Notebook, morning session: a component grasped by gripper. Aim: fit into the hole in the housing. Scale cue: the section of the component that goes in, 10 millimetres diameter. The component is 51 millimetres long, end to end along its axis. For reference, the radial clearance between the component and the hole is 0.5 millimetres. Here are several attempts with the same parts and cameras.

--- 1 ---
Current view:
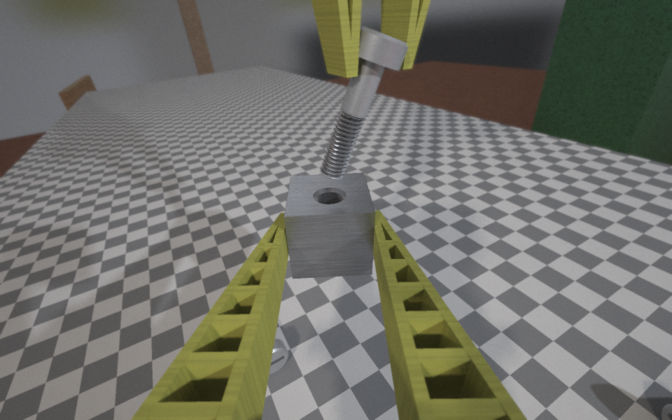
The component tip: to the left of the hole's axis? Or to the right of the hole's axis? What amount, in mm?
Right, 1.0 mm

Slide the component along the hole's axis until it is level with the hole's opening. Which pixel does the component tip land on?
(331, 197)

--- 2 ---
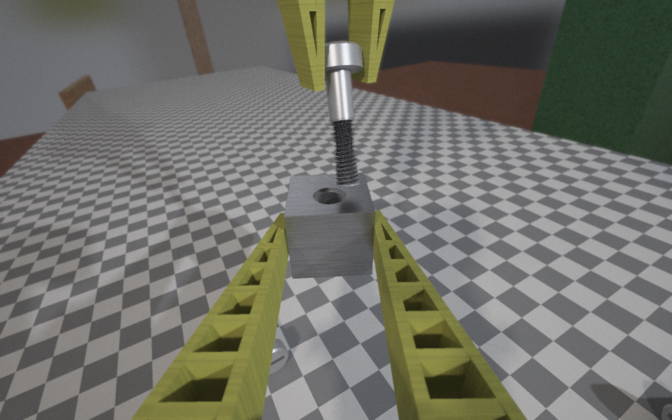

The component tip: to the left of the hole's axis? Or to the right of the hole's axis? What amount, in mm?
Right, 7.8 mm

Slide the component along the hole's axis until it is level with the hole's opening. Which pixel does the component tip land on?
(348, 197)

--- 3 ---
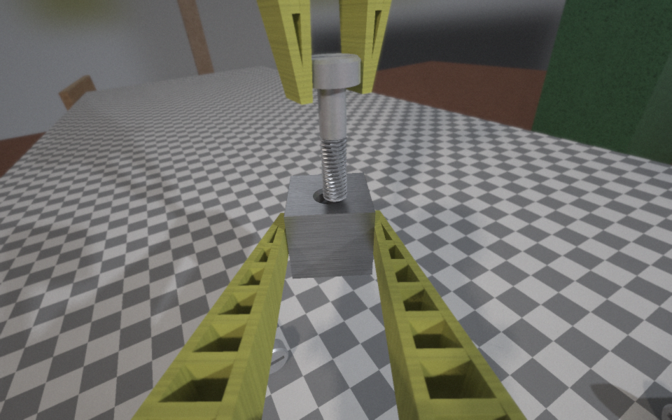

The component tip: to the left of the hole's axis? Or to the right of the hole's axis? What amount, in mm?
Right, 2.3 mm

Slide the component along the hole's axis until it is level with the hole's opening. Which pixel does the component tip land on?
(335, 200)
